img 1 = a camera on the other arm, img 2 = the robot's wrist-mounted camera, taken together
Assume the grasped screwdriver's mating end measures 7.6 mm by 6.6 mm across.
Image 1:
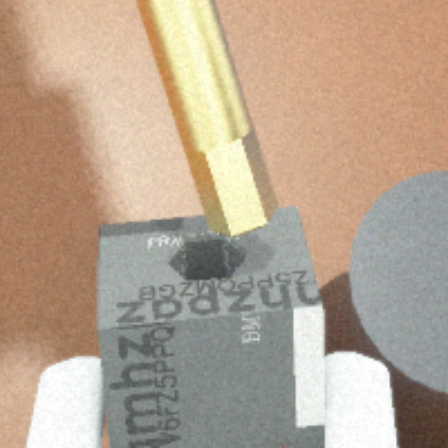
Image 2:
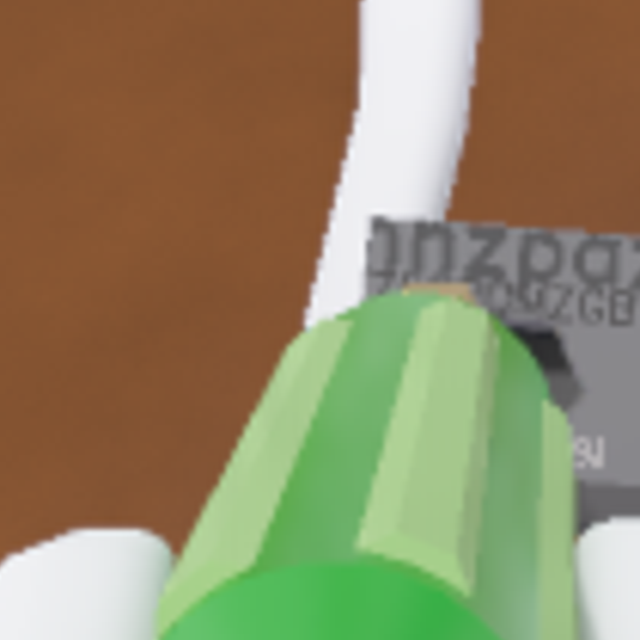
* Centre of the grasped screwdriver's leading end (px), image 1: x=245, y=222
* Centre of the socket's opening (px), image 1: x=206, y=256
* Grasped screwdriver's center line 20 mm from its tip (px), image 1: x=189, y=45
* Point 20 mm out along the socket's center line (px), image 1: x=196, y=91
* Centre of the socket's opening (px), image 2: x=517, y=384
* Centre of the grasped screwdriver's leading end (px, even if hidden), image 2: x=437, y=336
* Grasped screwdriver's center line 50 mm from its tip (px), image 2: x=404, y=480
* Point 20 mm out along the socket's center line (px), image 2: x=442, y=361
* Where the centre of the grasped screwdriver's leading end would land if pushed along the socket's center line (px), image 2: x=457, y=343
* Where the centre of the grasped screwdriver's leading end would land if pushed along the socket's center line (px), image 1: x=247, y=265

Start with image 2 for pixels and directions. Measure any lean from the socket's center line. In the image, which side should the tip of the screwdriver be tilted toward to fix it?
Right

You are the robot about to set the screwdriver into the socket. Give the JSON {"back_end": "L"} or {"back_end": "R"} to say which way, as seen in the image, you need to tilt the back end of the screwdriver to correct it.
{"back_end": "L"}

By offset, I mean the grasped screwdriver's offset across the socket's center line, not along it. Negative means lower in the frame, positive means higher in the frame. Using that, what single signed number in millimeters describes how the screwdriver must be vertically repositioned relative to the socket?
-2.7 mm

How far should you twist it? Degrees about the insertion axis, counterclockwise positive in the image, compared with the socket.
-5

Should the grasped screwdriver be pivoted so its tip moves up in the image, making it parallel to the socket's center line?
No

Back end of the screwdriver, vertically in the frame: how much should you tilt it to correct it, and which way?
12°, up
